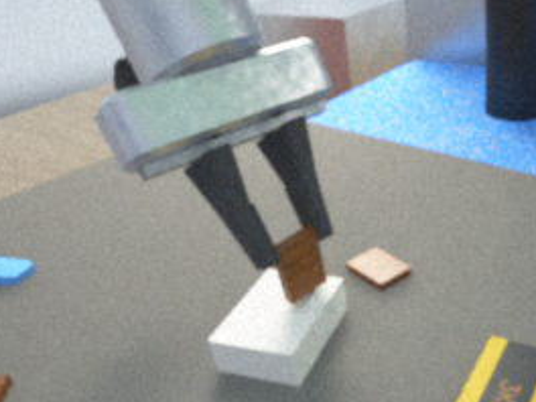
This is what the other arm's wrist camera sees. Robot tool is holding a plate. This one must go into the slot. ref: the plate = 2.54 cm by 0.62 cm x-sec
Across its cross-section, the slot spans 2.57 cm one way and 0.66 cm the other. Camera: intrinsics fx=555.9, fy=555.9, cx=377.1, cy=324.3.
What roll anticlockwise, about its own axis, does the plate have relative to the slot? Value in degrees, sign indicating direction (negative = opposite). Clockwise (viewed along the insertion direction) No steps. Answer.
-27
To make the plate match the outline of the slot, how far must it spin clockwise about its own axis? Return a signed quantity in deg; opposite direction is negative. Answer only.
-27
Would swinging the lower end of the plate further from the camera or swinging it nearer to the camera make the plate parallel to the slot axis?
Nearer
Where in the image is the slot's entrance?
(307, 294)
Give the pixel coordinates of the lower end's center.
(306, 290)
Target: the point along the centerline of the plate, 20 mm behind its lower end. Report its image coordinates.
(299, 262)
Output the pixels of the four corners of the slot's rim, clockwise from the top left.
(311, 280), (321, 282), (302, 308), (291, 307)
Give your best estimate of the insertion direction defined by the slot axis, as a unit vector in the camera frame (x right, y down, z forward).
[0.08, 0.78, 0.63]
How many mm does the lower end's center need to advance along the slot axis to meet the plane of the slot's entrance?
2.5 mm
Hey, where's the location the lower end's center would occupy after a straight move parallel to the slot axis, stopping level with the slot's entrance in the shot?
(307, 294)
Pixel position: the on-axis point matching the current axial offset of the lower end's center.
(306, 290)
